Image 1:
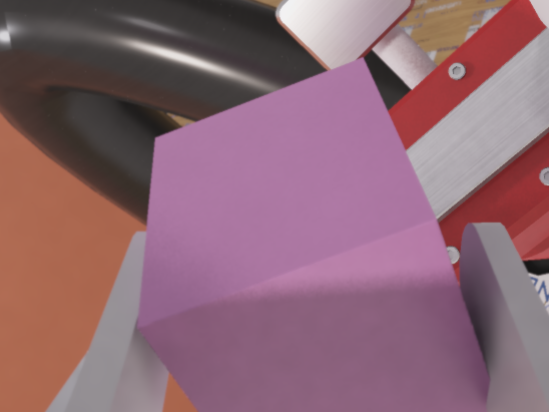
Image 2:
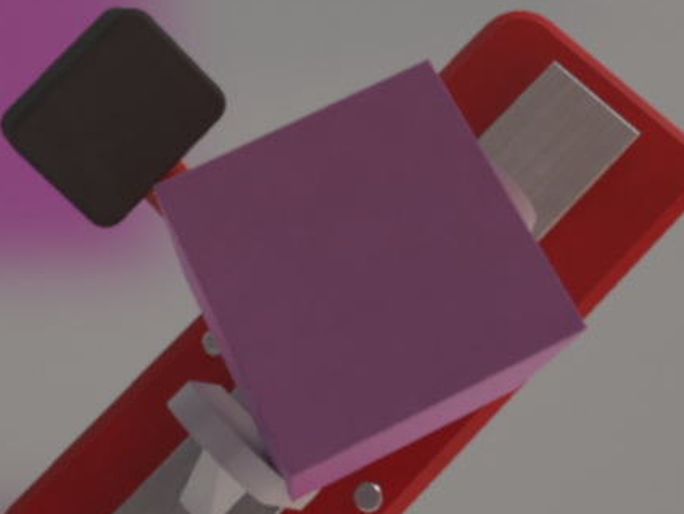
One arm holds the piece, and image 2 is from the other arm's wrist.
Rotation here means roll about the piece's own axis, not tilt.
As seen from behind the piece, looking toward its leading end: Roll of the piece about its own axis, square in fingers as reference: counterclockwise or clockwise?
counterclockwise
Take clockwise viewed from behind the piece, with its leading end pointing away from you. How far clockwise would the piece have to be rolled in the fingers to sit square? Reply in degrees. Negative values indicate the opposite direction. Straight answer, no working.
19
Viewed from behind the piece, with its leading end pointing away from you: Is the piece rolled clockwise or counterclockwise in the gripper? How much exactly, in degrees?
19° counterclockwise
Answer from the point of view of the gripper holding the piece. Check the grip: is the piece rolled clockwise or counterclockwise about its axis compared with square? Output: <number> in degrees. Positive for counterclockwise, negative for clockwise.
19
